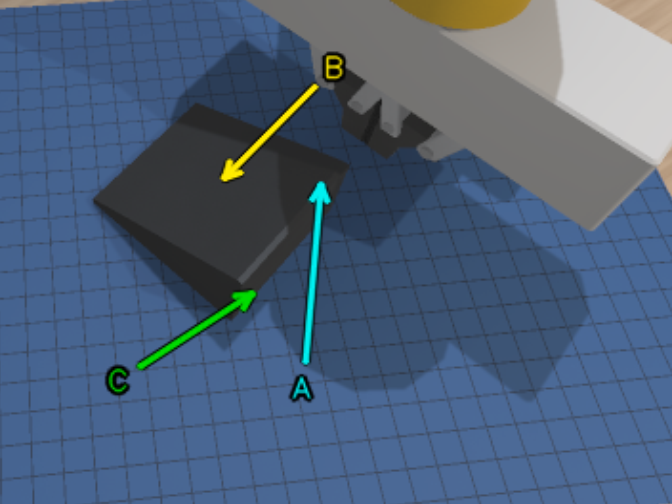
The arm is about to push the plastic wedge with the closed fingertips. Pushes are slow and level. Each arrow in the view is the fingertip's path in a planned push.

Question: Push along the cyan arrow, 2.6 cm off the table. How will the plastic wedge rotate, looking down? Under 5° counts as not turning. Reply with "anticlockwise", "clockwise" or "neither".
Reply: anticlockwise

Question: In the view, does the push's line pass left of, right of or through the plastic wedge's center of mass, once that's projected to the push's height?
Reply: Right of it

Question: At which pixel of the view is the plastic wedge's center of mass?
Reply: [234, 206]

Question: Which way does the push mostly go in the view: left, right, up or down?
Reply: up
